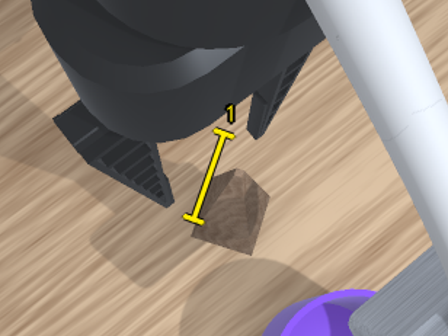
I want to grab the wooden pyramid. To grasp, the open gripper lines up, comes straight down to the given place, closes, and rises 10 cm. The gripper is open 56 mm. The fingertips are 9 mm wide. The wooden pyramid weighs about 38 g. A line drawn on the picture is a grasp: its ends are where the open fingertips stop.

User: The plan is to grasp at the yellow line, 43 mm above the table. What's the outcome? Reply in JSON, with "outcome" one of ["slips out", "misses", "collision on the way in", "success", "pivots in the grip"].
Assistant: {"outcome": "misses"}
